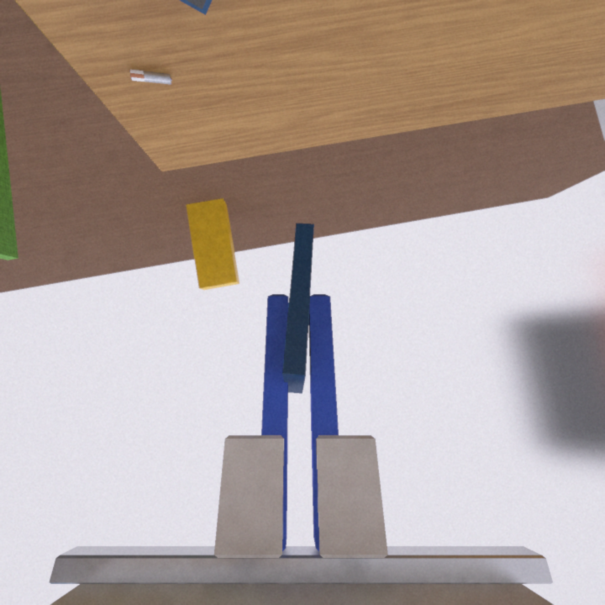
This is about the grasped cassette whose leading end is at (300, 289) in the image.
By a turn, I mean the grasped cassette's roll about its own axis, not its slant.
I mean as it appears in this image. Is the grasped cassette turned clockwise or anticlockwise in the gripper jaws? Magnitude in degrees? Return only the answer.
Clockwise, 4.2°
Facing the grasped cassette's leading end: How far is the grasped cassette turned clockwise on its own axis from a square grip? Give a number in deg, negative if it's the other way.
4.2
